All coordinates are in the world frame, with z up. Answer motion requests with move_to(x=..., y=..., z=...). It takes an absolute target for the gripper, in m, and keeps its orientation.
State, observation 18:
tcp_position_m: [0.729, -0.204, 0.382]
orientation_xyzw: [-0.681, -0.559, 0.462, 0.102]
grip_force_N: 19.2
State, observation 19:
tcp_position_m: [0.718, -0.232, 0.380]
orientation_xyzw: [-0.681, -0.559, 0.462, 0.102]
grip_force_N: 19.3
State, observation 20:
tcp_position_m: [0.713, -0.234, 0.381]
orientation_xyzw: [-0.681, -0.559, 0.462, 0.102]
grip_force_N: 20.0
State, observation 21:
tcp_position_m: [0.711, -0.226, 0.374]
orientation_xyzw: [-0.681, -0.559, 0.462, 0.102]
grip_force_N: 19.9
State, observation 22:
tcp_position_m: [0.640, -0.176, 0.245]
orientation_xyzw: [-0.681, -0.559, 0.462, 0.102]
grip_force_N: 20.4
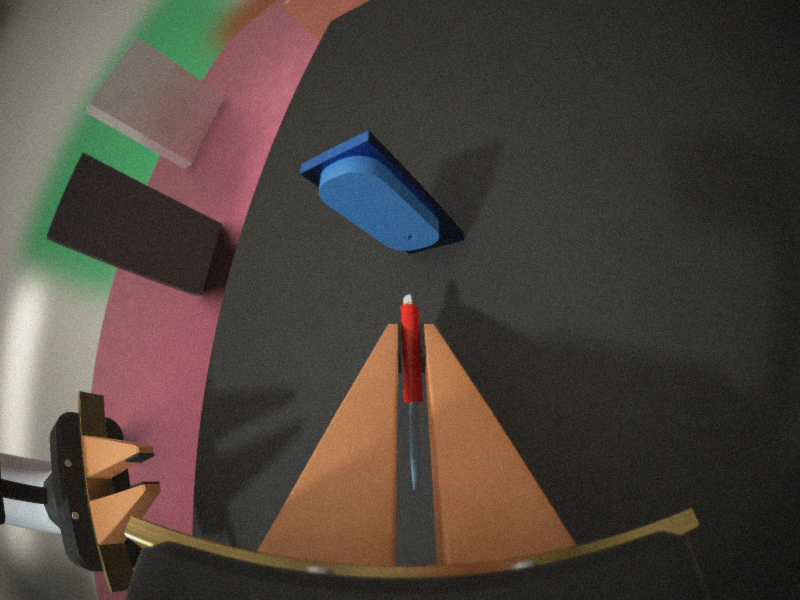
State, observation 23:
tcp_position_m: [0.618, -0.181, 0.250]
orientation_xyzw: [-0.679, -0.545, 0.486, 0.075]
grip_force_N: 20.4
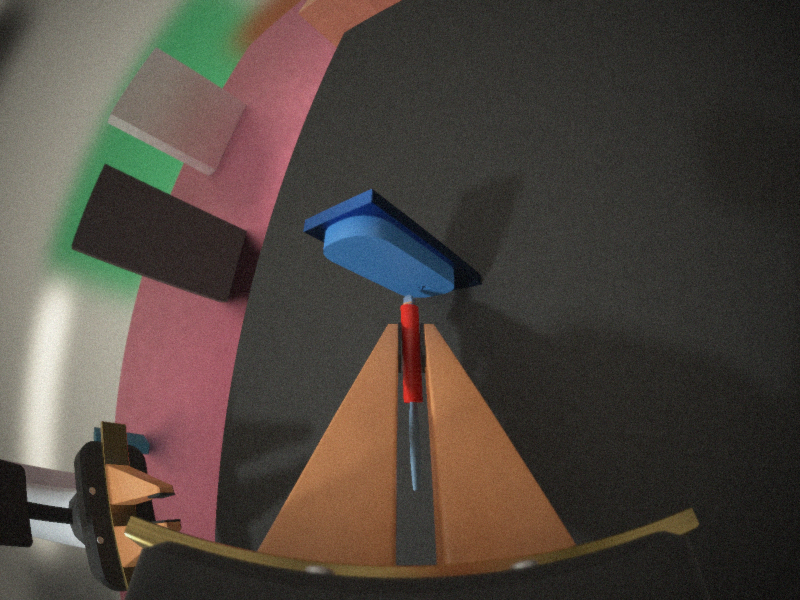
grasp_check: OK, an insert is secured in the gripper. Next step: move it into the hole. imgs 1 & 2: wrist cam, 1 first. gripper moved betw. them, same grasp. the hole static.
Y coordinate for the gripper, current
-0.181

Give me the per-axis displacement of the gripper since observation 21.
[-0.093, 0.045, -0.124]

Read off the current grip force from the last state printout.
20.4 N
